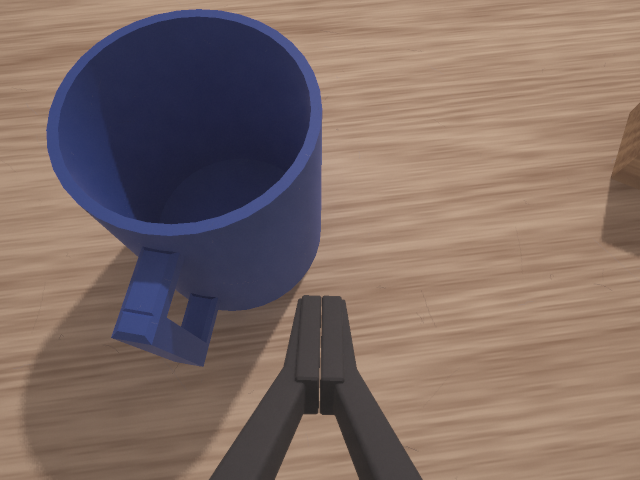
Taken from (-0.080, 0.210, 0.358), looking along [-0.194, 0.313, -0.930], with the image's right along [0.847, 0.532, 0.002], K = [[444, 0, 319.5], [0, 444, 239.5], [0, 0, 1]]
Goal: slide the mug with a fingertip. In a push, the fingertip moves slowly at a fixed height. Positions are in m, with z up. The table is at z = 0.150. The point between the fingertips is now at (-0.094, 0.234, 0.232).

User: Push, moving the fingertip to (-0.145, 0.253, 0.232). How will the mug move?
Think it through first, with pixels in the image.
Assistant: The push goes from (321, 312) to (220, 179).
In the image, it goes mostly up.
The center of mass is at (218, 204). Projected to the push's height, it's at (191, 148).
The push's line passes through the center of mass.
Pushing up, through the center of mass, slides it with almost no turn.
Answer: It slides along with almost no turn.

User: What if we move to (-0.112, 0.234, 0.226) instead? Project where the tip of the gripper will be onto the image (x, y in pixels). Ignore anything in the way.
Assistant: (271, 285)
